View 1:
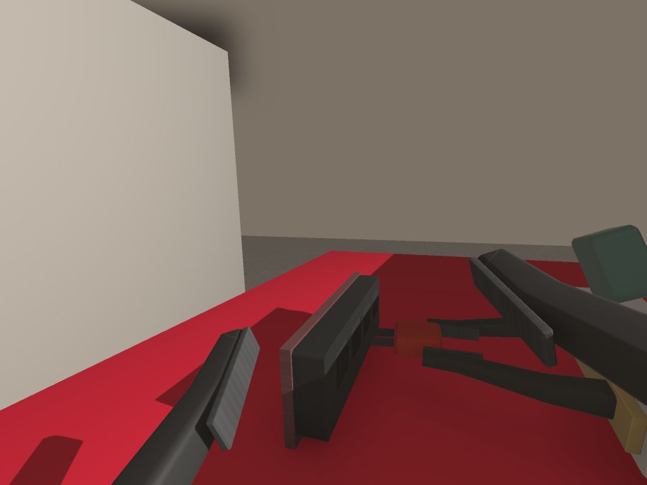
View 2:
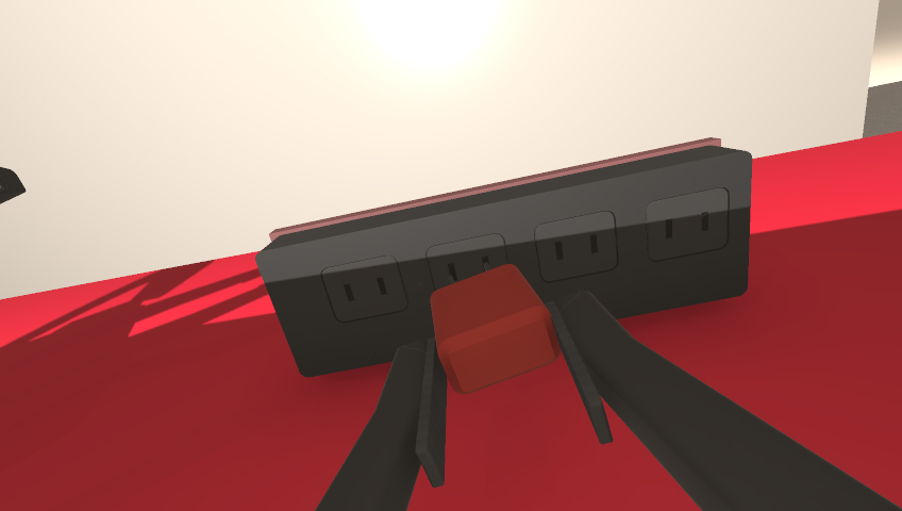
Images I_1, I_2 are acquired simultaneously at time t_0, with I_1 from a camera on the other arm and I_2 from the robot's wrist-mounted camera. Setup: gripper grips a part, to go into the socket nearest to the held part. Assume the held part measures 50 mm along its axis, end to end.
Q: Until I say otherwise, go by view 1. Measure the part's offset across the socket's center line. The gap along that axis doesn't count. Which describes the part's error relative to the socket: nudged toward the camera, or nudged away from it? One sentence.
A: It's nudged toward the camera.
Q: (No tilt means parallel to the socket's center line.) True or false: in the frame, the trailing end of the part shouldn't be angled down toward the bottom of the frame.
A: False
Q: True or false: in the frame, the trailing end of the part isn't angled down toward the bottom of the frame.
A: True
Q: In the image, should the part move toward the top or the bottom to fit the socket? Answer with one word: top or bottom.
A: bottom
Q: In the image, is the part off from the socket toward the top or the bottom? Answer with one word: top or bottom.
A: top
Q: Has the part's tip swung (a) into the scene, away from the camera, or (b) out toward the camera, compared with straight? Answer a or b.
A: b
